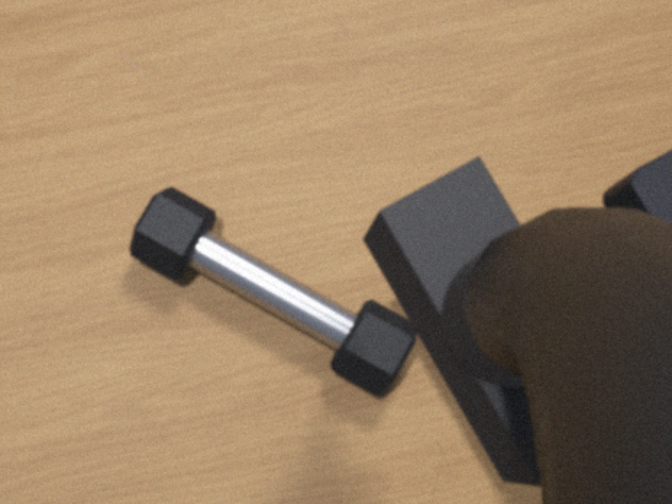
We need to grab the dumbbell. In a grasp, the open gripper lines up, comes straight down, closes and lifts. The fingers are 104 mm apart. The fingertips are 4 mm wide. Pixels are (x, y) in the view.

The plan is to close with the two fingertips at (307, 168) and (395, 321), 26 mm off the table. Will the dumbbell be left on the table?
Yes
